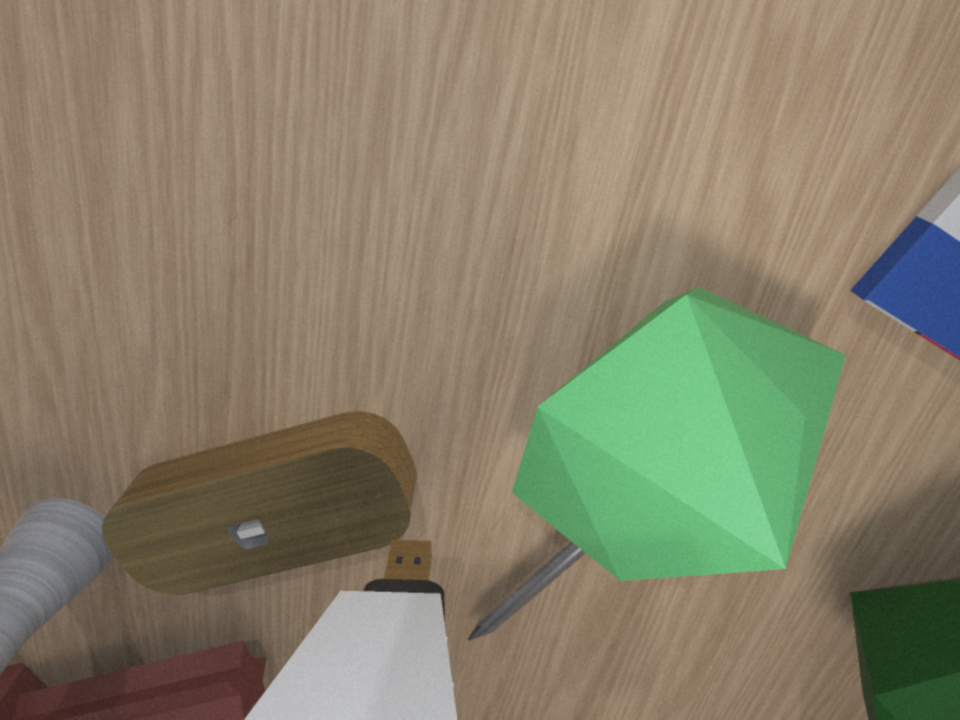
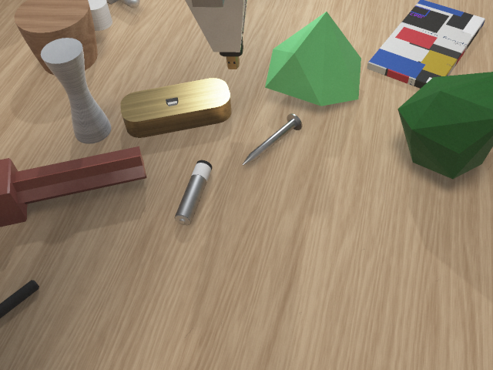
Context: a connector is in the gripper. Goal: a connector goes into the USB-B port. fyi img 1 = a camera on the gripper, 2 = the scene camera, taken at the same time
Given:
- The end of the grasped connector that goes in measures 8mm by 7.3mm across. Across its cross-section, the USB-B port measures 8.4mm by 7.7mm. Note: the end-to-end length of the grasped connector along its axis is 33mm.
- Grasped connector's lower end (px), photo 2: [233, 65]
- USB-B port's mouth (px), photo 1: [249, 535]
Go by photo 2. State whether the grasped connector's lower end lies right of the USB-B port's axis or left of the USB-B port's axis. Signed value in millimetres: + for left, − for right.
-44.1
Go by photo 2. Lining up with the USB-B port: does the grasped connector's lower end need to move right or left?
Left
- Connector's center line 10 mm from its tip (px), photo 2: [231, 53]
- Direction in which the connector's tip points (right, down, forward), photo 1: [0.02, -0.48, 0.88]
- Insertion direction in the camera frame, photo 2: [0.04, 0.62, 0.79]
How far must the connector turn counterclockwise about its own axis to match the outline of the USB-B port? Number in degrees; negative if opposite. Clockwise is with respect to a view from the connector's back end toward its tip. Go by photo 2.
18
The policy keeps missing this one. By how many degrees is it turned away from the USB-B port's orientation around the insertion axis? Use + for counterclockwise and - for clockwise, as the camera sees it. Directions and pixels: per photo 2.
-18°
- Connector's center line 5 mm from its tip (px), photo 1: [409, 571]
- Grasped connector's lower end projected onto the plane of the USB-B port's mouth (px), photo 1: [421, 488]
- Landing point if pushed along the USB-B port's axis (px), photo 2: [235, 89]
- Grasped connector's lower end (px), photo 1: [412, 552]
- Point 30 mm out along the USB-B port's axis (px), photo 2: [164, 66]
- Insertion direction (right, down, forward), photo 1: [0.01, -0.46, 0.89]
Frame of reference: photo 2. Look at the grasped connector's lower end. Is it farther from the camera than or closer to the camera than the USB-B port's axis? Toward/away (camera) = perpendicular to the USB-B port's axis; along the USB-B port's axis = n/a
Farther
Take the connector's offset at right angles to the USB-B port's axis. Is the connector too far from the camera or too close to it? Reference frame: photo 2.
Too far from the camera, by 4.2 mm.
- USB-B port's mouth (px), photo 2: [172, 101]
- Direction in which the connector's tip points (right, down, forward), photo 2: [0.06, 0.60, 0.80]
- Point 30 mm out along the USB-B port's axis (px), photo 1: [201, 639]
